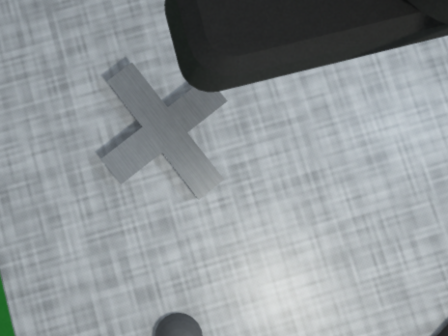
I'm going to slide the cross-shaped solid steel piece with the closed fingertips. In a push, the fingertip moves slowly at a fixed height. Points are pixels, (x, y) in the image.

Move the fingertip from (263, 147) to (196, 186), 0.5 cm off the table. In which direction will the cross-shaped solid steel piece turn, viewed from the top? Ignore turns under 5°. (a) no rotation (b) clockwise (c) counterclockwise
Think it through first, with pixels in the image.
In the image, it goes mostly left.
The center of mass is at (164, 130).
The push's line passes below the center of mass.
Pushing left, below the center of mass, turns it clockwise.
Answer: b
